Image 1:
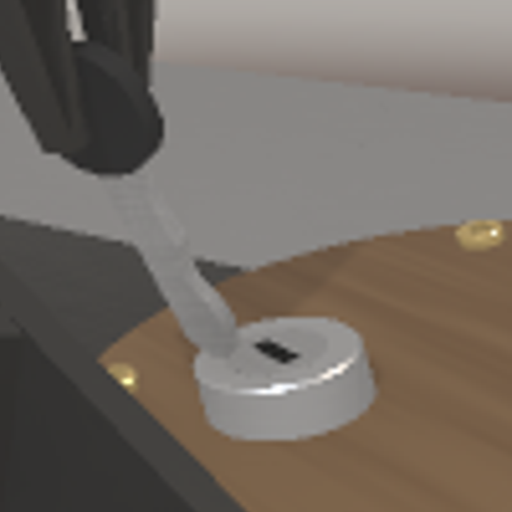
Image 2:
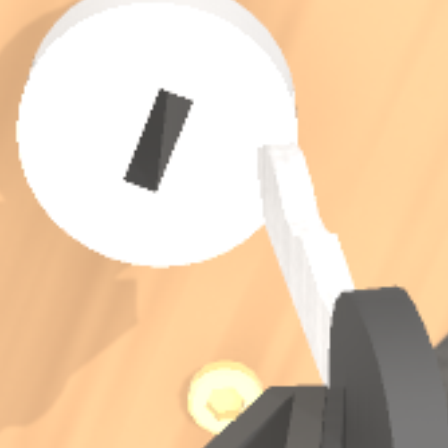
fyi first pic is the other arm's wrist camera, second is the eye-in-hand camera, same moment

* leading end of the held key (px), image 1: x=226, y=352
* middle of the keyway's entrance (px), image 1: x=275, y=351
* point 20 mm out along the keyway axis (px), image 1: x=238, y=221
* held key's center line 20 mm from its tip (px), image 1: x=158, y=231
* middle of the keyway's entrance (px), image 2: x=157, y=140
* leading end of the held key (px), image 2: x=272, y=159
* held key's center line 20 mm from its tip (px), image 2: x=323, y=287
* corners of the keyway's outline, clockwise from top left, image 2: x=159, y=87, x=194, y=100, x=156, y=193, x=122, y=180
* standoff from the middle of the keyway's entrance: 4 mm
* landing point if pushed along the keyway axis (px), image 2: x=272, y=140
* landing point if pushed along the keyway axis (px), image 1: x=234, y=381

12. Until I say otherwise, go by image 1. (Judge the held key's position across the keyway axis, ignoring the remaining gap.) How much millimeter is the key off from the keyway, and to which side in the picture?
6 mm to the left

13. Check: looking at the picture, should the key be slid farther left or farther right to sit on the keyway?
Farther right

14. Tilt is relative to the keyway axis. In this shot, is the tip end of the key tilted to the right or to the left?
It's tilted to the right.

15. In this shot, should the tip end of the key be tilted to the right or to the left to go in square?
It should be tilted to the left.

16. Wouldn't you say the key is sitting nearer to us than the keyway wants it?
Yes

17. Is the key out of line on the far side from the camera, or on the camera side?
On the camera side, 7 mm.

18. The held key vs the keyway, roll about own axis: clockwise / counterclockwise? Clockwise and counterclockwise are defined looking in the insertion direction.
counterclockwise

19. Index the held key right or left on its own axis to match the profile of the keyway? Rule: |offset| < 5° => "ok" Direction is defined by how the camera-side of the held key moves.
left
